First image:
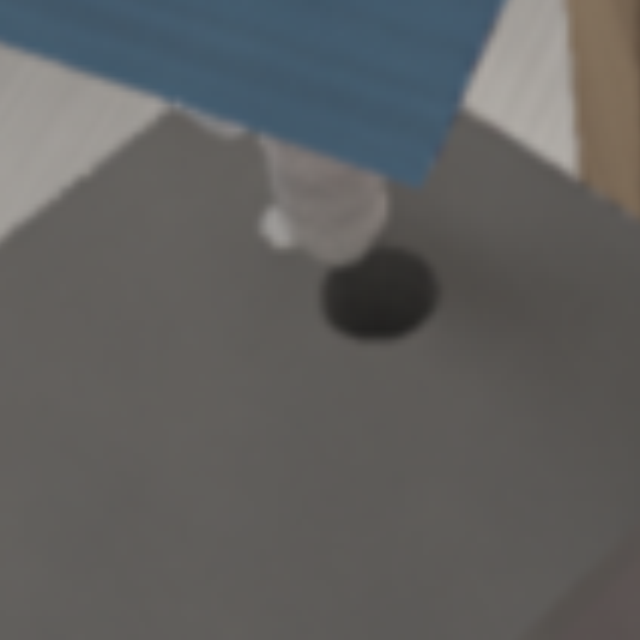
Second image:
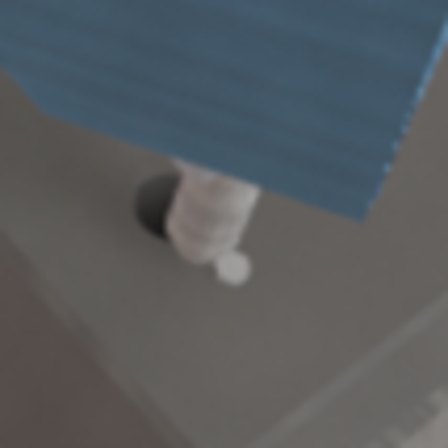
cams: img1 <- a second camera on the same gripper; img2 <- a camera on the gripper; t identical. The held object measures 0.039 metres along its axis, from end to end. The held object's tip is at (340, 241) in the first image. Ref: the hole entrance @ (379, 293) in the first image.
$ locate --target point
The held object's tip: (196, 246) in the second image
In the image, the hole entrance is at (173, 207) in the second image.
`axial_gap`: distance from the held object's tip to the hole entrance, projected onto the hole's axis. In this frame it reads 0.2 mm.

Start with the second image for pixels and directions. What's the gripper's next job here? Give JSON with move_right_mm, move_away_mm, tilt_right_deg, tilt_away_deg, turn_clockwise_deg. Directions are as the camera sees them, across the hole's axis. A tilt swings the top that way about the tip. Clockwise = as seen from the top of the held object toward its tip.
{"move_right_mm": -2.1, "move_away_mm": 2.2, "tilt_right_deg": 0, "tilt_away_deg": -2, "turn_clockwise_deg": 0}
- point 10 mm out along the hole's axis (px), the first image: (350, 122)
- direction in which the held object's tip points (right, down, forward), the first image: [0.15, 0.68, 0.72]
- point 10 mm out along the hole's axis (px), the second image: (207, 106)
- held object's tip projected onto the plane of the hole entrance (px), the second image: (196, 248)
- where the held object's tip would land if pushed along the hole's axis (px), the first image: (340, 244)
